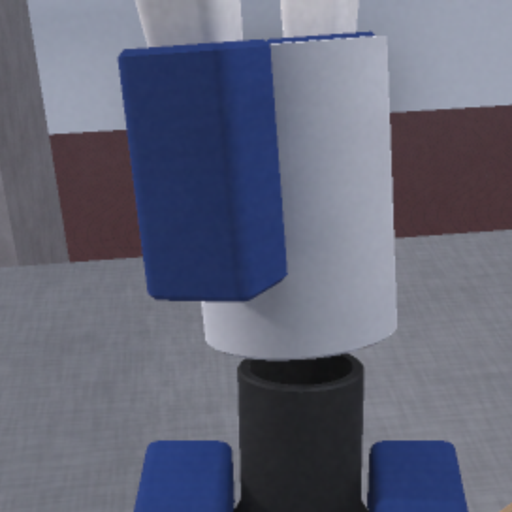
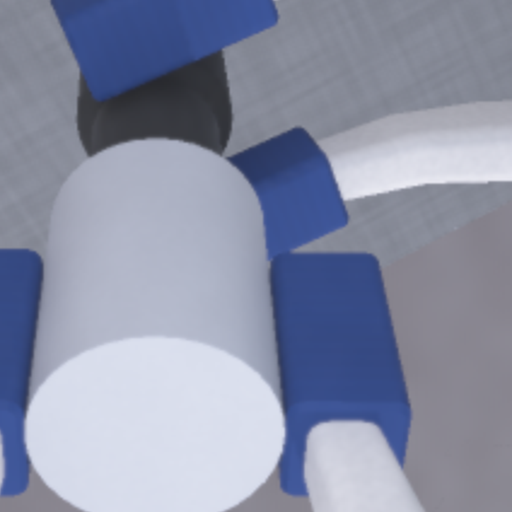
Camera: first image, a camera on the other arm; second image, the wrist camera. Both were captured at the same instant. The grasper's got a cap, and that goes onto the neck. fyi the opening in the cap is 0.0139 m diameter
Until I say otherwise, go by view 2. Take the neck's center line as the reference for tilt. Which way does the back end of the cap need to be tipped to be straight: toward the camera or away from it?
The back end needs to be tipped toward the camera.
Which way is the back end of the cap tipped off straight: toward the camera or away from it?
The back end is tipped away from the camera.
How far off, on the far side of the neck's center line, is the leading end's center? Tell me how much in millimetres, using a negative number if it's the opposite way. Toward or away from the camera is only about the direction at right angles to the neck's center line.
0
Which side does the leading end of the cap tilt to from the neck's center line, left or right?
Right
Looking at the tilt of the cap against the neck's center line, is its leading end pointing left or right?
Right
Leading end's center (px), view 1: (301,332)
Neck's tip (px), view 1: (300,365)
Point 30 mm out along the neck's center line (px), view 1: (300,28)
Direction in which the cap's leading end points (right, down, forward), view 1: [0.07, 0.93, 0.37]
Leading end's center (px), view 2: (157,228)
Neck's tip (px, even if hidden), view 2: (158,209)
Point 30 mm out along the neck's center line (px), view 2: (167,423)
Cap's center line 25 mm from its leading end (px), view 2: (155,431)
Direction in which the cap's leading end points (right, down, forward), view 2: [-0.04, -0.60, 0.80]
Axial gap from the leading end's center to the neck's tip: 3 mm
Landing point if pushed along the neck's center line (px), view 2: (156,209)
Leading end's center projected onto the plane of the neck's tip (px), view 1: (301,365)
